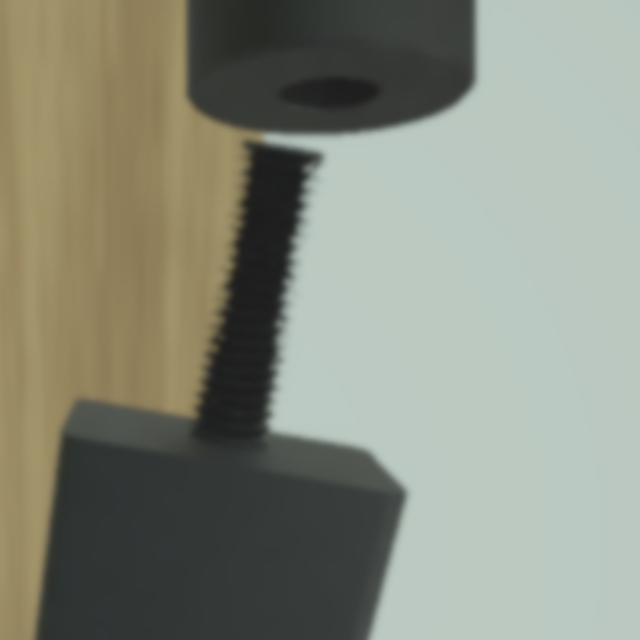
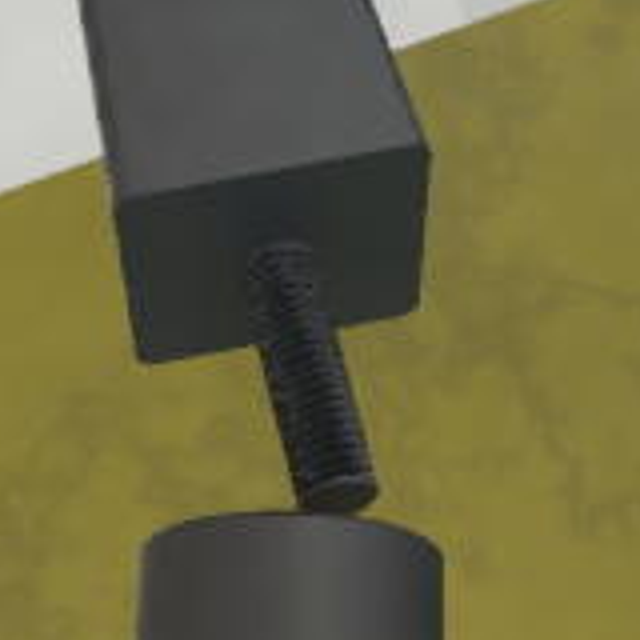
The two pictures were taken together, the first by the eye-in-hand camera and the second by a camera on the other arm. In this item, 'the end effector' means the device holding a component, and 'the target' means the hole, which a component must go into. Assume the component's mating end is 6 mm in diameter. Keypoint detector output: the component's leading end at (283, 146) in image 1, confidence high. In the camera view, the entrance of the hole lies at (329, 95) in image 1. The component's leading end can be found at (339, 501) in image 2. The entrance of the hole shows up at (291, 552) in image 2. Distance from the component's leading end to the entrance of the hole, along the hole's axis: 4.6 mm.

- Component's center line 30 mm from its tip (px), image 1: (202, 572)
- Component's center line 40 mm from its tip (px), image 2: (223, 60)
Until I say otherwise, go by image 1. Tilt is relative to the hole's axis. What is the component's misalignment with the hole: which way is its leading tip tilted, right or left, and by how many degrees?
Right, 11 degrees
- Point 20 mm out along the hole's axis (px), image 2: (297, 275)
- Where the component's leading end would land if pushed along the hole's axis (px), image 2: (338, 566)
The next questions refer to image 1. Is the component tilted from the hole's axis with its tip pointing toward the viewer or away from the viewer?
Toward
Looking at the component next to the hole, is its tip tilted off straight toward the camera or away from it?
Its tip is tilted off toward the camera.
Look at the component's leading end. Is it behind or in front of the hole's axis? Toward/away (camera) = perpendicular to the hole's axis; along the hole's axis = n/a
In front
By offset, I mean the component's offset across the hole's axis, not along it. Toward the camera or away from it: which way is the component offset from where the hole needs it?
Toward
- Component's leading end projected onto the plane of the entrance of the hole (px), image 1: (283, 79)
